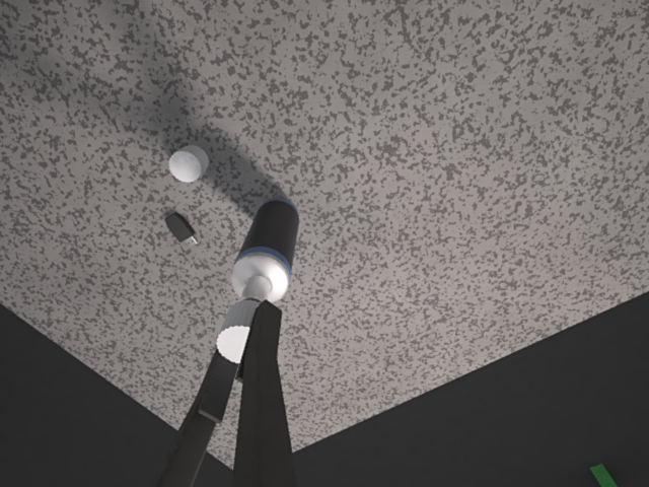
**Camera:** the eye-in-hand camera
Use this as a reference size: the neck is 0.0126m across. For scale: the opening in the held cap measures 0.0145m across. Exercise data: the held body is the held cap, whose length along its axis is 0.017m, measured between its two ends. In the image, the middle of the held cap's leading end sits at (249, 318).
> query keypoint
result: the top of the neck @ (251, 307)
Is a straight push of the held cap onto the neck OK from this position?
Yes. It's lined up and straight, so guide it straight on.
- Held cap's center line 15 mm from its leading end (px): (242, 342)
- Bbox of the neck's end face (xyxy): [237, 296, 265, 318]
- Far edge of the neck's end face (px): (248, 318)
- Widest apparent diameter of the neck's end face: 28 px
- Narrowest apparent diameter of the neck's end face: 22 px
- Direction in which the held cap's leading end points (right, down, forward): [0.00, -0.46, 0.89]
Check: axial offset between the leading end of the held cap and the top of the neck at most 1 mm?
No
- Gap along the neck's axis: 7.6 mm
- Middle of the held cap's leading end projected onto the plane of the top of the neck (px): (253, 307)
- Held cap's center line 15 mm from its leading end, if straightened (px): (242, 342)
